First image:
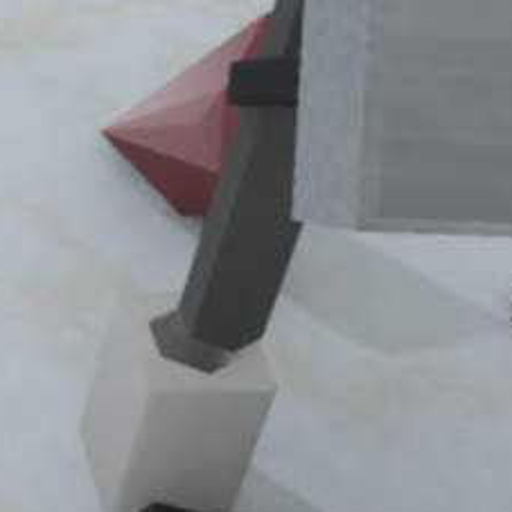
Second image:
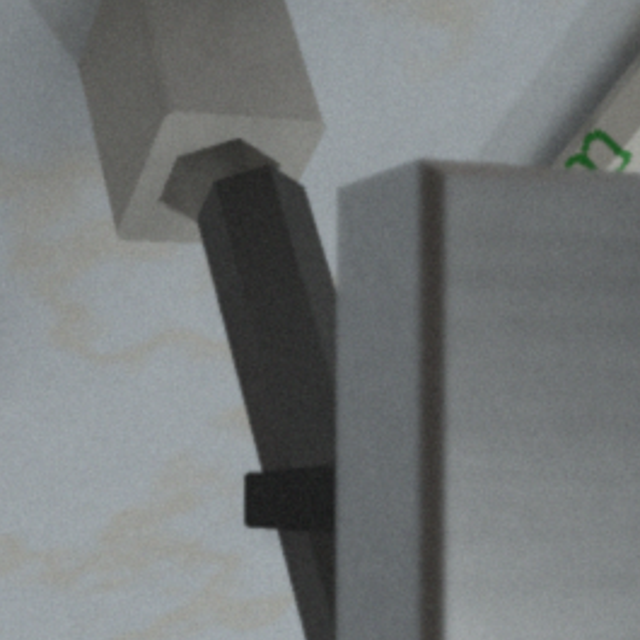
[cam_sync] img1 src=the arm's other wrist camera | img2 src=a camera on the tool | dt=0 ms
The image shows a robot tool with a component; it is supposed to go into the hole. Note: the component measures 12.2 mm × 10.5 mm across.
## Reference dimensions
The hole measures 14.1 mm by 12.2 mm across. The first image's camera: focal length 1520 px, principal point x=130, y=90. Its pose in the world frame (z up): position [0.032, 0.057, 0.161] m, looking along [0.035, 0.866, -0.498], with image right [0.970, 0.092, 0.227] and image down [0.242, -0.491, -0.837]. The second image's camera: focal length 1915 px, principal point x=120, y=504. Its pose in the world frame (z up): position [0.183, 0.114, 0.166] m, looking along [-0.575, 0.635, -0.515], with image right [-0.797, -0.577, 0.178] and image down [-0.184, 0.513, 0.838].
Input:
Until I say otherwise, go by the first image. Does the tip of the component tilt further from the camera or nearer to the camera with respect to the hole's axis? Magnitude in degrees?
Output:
0°

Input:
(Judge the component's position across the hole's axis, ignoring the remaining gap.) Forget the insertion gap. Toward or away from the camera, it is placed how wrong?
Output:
Too much toward the camera

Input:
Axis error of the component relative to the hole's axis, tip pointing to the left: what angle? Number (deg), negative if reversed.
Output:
0

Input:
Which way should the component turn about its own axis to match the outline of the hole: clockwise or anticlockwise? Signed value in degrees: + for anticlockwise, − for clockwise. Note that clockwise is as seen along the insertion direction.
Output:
0
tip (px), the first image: x=220, y=322
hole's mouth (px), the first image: x=195, y=338
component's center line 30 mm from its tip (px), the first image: x=281, y=141
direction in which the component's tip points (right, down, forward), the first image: [-0.23, 0.84, 0.50]
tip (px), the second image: x=250, y=202
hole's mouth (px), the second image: x=218, y=182
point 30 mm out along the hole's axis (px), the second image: x=277, y=400
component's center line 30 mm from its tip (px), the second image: x=314, y=431
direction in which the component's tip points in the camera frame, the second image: [-0.18, -0.84, 0.52]
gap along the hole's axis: 8 mm
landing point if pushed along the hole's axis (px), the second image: x=235, y=149
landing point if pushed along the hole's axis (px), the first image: x=205, y=365
